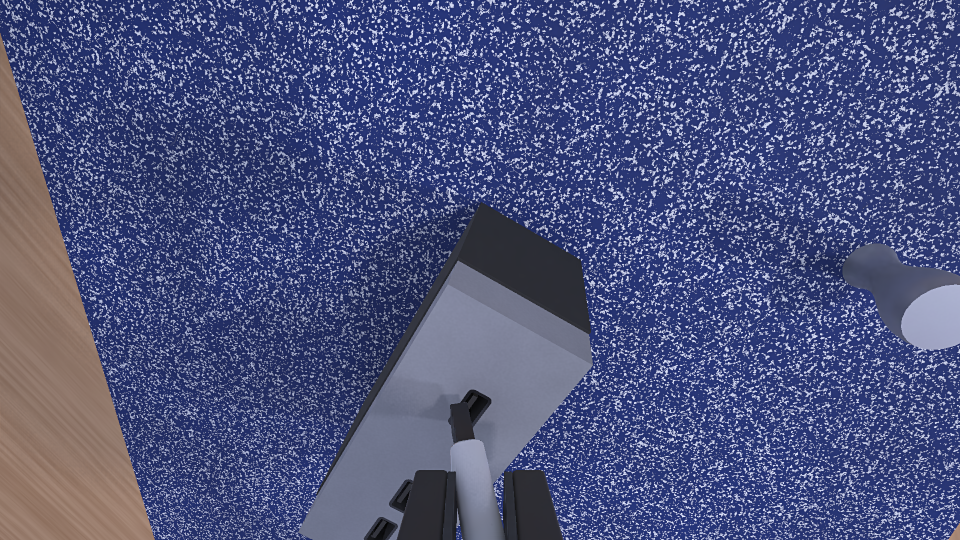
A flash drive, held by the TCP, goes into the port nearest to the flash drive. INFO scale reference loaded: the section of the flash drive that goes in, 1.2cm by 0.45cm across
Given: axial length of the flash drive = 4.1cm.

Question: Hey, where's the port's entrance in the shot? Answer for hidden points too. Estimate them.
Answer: (469, 411)
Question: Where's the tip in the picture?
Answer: (458, 416)
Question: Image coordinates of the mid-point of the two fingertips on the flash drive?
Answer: (479, 493)
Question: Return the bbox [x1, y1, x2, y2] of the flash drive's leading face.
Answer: [449, 401, 467, 431]
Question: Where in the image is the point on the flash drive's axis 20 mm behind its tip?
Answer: (472, 486)
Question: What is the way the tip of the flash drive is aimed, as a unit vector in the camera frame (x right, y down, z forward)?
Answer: [-0.20, -0.59, 0.78]
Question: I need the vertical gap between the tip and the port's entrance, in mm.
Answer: 3.6 mm
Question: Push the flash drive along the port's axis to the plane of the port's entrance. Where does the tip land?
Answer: (461, 407)
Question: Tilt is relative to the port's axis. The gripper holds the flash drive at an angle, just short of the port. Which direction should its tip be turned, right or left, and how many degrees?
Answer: Right, 21 degrees
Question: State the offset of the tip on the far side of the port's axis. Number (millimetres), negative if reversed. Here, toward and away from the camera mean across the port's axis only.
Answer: -0.5
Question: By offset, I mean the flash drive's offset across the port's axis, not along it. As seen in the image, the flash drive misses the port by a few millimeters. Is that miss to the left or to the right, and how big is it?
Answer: To the left, 2.4 mm
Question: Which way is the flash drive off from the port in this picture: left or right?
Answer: left
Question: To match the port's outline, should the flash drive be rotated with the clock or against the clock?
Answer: with
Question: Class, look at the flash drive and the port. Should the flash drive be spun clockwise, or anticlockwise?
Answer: clockwise
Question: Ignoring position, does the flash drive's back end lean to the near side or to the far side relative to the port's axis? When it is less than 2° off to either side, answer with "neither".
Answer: far side
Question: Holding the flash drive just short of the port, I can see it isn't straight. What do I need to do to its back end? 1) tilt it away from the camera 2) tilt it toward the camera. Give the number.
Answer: 2
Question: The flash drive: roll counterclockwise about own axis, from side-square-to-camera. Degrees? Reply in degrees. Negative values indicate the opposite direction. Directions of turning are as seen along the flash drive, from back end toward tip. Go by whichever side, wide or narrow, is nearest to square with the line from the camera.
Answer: -6
